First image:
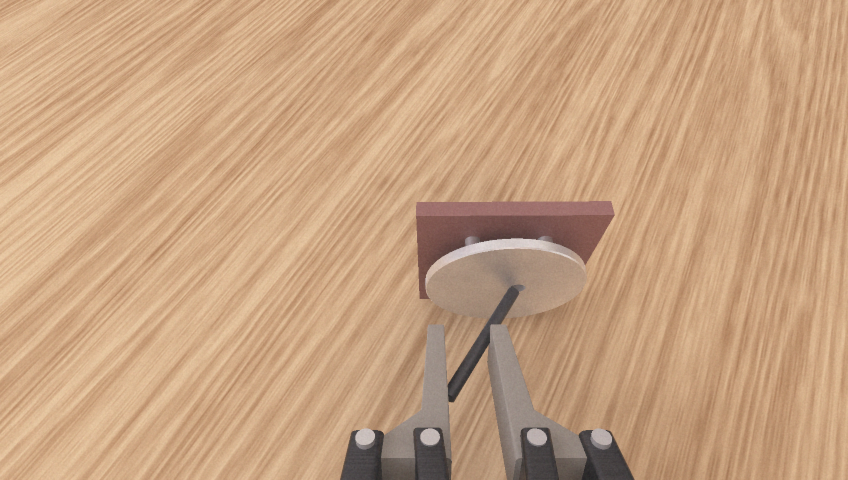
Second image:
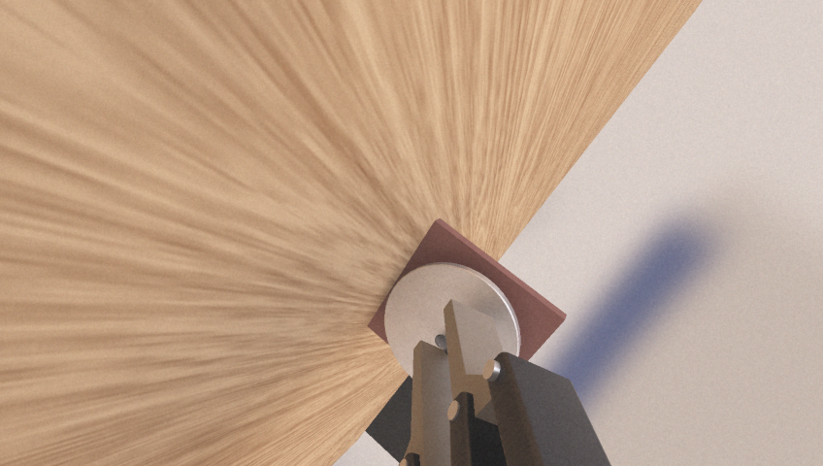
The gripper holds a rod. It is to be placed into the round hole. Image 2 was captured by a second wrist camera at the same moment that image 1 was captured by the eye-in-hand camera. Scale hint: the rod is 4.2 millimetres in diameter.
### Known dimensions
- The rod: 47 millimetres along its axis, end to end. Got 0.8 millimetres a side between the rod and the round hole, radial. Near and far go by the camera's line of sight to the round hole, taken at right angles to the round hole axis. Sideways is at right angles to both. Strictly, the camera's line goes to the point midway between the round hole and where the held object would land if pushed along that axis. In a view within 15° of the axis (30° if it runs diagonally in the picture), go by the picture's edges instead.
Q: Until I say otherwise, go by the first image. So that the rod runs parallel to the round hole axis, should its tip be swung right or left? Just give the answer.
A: left
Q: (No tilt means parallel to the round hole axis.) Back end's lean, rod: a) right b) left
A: b
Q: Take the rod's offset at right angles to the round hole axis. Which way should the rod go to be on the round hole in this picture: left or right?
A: right
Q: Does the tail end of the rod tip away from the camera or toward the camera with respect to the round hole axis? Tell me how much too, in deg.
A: toward, 21 deg
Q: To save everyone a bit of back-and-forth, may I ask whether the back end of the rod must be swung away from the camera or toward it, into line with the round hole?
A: Away
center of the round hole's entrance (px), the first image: [517, 288]
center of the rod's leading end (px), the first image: [513, 291]
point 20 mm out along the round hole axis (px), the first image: [523, 342]
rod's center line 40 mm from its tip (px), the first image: [459, 379]
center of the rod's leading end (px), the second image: [442, 340]
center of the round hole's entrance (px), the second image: [441, 341]
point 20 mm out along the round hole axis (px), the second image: [420, 365]
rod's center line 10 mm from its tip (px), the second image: [445, 344]
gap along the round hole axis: 1 mm
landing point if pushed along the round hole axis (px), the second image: [443, 339]
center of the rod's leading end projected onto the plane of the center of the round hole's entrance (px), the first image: [513, 288]
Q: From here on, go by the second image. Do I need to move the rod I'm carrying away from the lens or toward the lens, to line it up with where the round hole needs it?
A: I need to move it away from the lens.
